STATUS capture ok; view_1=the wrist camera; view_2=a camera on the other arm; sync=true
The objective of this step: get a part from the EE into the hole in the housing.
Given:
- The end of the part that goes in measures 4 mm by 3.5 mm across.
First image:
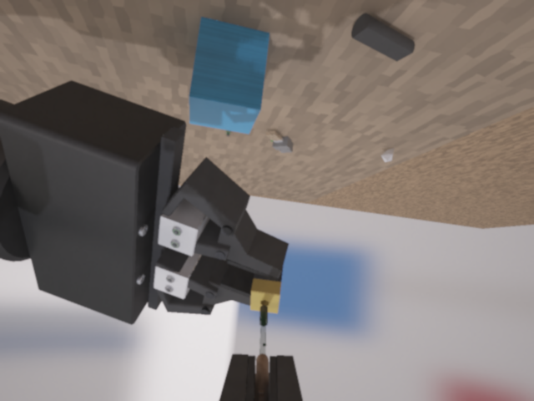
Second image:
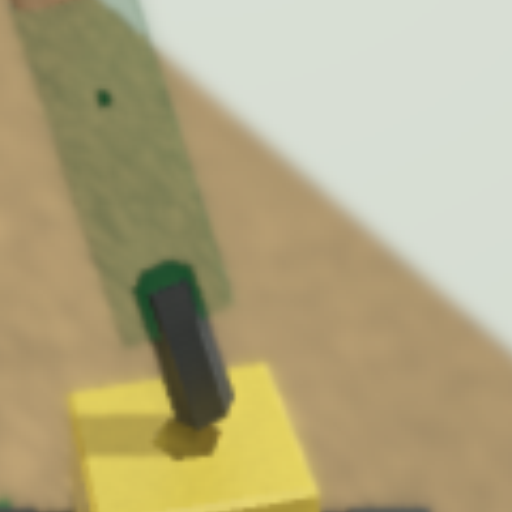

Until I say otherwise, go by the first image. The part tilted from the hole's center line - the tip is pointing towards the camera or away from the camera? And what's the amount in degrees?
away, 14°
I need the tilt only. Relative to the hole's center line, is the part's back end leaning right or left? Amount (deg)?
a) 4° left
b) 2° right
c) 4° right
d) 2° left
c
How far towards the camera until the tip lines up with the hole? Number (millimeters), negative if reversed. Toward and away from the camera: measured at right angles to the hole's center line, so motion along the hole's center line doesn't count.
1.2
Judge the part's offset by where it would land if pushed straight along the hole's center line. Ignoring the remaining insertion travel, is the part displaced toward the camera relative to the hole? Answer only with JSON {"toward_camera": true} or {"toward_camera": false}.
{"toward_camera": false}
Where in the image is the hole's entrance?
(264, 303)
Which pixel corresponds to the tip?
(263, 308)
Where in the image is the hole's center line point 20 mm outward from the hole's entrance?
(258, 343)
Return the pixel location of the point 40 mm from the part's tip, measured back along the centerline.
(261, 386)
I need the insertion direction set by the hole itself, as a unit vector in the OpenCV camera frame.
[0.12, -0.58, 0.81]
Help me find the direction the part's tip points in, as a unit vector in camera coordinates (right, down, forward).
[0.01, -0.37, 0.93]
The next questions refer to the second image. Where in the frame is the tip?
(206, 409)
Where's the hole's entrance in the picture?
(186, 437)
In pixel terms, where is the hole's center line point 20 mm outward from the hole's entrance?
(178, 148)
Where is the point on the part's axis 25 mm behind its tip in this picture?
(88, 50)
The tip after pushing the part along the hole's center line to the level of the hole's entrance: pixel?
(206, 434)
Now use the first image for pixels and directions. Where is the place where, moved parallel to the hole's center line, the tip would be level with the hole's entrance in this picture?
(264, 304)
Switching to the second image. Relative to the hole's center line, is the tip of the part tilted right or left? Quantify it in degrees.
right, 15°
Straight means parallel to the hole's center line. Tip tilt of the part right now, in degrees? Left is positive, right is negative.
-15°
